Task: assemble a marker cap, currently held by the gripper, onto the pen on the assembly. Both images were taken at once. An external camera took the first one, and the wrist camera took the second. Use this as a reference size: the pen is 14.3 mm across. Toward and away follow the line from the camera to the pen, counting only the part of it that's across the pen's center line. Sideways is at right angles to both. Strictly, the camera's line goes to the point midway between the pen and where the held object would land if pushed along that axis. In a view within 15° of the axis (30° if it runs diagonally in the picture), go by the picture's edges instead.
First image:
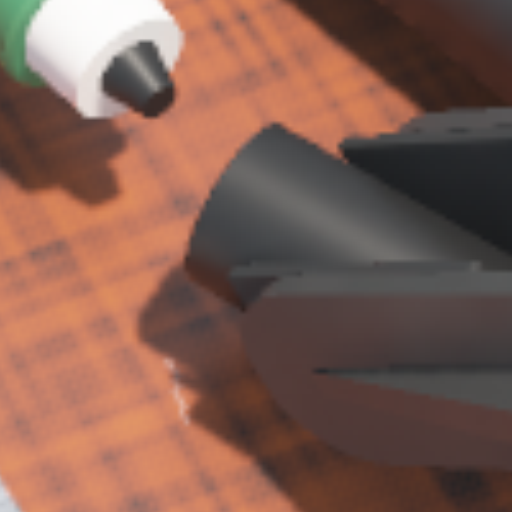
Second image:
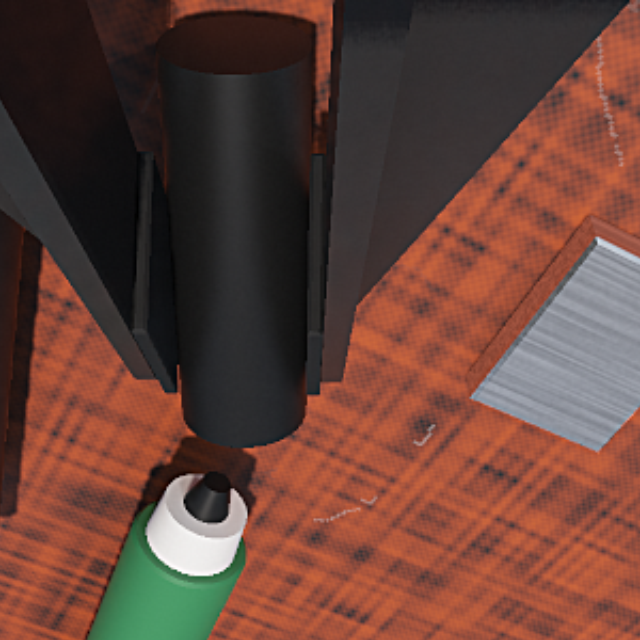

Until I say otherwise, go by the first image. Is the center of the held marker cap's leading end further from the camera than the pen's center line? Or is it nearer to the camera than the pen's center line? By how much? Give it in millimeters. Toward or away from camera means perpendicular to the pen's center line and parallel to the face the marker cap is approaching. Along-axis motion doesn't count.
further, 3 mm

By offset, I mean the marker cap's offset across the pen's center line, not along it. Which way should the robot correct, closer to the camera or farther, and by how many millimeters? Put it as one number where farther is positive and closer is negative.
-3 mm

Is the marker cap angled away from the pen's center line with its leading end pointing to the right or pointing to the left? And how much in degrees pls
left, 17°

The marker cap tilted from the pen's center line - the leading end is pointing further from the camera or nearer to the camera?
nearer

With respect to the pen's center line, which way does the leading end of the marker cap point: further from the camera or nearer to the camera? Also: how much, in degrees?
nearer, 12°

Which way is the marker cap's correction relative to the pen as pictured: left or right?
Right

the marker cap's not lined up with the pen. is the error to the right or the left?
to the left
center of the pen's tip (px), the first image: (160, 102)
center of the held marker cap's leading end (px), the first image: (233, 200)
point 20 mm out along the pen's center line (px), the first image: (283, 237)
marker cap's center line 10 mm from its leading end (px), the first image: (320, 252)
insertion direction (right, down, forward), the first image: [-0.53, -0.60, 0.60]
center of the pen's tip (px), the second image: (217, 482)
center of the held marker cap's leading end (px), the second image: (244, 410)
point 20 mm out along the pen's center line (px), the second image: (262, 382)
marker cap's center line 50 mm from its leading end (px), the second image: (234, 56)
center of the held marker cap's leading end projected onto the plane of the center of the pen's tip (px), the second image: (218, 469)
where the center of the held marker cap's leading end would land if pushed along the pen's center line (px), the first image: (159, 120)
